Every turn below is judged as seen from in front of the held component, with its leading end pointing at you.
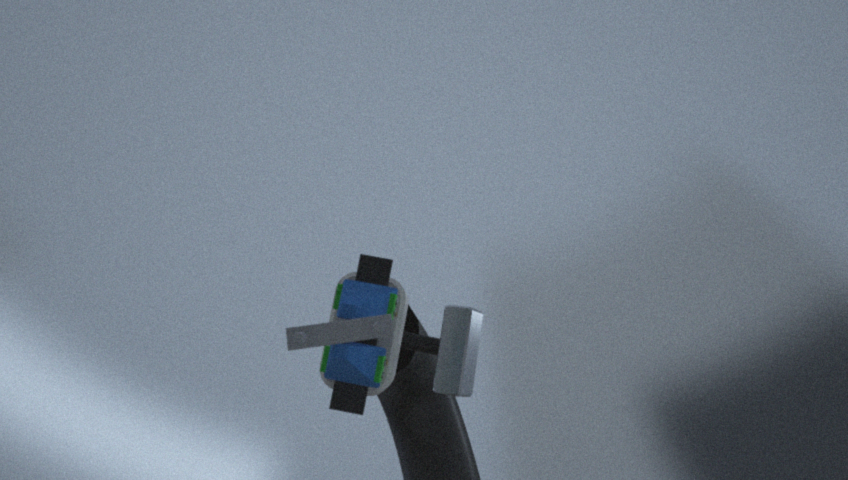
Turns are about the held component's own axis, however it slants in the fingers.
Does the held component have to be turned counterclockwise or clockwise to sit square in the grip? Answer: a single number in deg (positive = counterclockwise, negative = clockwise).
-18
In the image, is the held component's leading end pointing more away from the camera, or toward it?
toward
